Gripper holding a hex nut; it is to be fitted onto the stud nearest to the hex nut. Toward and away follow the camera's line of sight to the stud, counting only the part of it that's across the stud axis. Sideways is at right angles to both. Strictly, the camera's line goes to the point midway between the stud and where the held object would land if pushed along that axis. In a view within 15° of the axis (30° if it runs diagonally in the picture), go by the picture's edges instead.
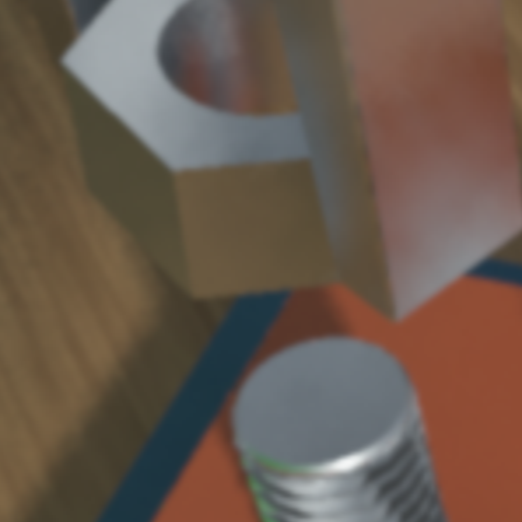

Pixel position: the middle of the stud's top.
[321, 401]

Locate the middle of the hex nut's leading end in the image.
[282, 174]

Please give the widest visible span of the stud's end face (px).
173 px

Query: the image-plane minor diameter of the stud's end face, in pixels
123 px

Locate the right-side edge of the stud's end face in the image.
[404, 377]

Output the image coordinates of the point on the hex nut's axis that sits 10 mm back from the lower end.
[274, 99]

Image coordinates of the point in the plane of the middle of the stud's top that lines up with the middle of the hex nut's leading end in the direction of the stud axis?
[342, 385]

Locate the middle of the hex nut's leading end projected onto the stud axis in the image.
[260, 190]

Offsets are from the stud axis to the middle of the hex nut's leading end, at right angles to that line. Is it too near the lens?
No

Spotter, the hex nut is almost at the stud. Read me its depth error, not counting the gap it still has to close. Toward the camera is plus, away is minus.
-1.3 mm

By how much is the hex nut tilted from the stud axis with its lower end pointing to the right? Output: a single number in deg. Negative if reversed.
-7

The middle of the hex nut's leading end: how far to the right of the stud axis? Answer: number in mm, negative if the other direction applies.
+2.5

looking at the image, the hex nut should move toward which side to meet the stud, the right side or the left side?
the left side
